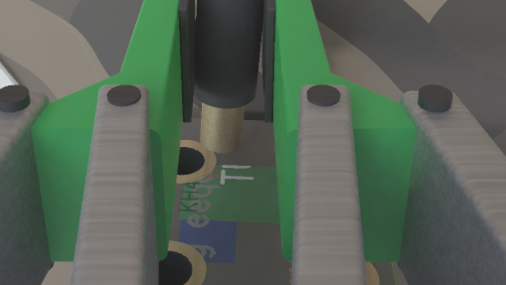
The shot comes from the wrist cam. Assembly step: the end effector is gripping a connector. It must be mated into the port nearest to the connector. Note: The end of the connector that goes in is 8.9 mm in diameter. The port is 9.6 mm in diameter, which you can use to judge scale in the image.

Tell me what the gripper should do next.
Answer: Swing the connector's tail end 3 degrees left, pivoting on its tip. Shift the connector 0.008 m left. Then push it straight in.
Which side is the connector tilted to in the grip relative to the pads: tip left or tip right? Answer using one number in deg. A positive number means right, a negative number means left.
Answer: -4
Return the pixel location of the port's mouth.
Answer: x=182, y=160
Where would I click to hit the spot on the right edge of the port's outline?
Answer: x=204, y=160
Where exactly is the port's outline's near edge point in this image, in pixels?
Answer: x=181, y=175
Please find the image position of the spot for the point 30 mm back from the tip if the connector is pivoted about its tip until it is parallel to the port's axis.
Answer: x=222, y=21
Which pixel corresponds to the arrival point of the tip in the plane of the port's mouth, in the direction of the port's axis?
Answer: x=220, y=160
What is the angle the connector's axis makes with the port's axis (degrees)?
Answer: 3 degrees
